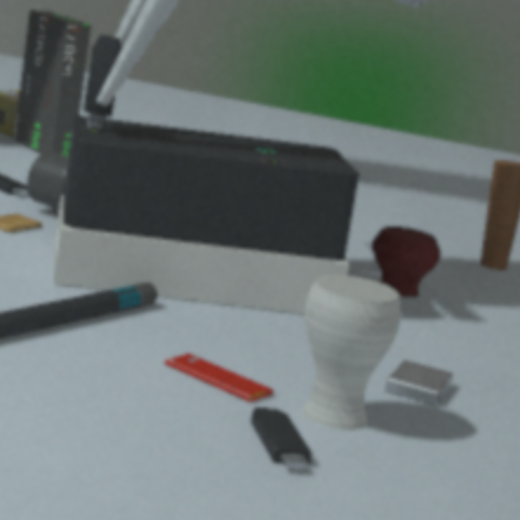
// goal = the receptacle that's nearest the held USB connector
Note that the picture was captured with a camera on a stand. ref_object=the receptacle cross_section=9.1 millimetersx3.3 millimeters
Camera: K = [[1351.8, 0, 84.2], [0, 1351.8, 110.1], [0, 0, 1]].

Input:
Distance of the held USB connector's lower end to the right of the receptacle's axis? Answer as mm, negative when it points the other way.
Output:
1

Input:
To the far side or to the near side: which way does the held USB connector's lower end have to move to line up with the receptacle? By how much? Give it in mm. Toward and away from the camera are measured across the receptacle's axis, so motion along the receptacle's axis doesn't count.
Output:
Can't tell exactly from this view: probably between 12 mm to the near side and 13 mm to the far side. A closer look or another angle would help.

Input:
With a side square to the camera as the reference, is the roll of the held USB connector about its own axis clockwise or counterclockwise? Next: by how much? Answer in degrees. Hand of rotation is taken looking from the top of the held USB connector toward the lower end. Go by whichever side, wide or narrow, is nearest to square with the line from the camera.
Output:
Can't tell exactly from this view: somewhere between 48 deg clockwise and 16 deg counterclockwise. A closer look or another angle would help.

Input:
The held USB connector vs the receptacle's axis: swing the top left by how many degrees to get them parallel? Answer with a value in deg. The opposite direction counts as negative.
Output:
1

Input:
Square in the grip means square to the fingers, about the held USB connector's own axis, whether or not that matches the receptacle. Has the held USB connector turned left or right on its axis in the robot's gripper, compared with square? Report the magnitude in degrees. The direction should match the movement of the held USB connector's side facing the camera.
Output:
Hard to tell from this view: somewhere between 39 deg left and 25 deg right. I'd look again from closer, or from another side.

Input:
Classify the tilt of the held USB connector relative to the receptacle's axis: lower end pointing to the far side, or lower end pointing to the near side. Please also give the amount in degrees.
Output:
Can't tell exactly from this view: probably between 1 deg to the near side and 31 deg to the far side. I'd look again from closer, or from another side.

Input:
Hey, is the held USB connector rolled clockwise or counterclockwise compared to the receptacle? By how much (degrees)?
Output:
Unclear from this view: somewhere between 53 deg clockwise and 10 deg counterclockwise. I'd look again from closer, or from another side.
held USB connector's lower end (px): (95, 127)
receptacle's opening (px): (93, 128)
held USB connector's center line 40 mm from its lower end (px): (107, 47)
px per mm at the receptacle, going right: 2.1
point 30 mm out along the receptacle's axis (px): (102, 67)
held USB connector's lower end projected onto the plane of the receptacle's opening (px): (95, 129)
